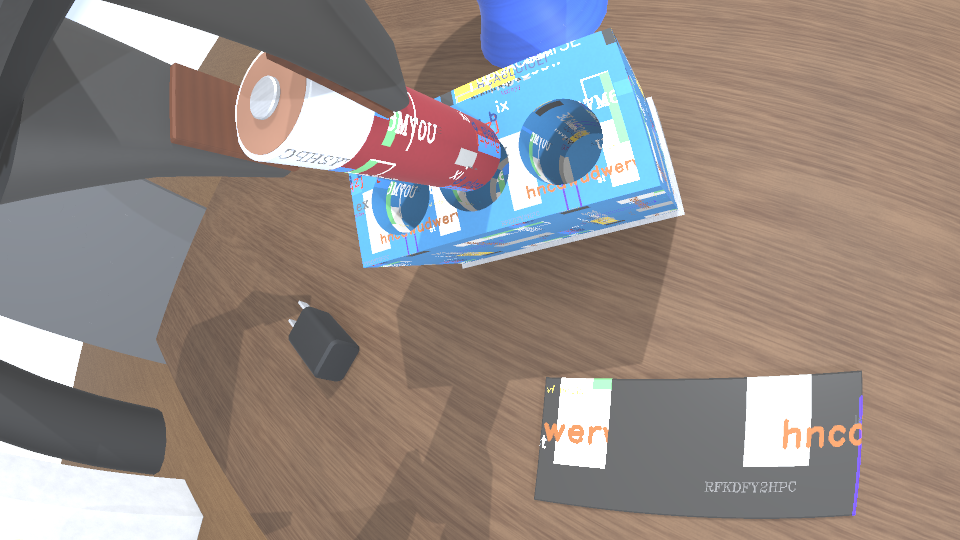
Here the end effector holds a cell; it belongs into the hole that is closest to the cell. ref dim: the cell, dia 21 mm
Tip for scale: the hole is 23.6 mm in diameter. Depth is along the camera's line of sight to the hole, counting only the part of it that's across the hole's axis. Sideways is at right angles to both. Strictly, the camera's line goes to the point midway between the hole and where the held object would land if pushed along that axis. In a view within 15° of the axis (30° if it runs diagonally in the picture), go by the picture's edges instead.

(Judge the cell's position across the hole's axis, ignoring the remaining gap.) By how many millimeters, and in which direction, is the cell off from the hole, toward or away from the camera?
3 mm away from the camera
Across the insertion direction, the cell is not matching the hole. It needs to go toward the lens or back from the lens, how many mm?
Toward the lens, 3 mm.
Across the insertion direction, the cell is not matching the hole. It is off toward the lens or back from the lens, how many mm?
Back from the lens, 3 mm.
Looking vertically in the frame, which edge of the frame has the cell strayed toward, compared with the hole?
The top edge
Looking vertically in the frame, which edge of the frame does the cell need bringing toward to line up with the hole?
The bottom edge
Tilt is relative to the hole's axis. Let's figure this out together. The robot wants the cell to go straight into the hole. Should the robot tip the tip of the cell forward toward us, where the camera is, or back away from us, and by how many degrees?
Forward toward us, 2.9 degrees.
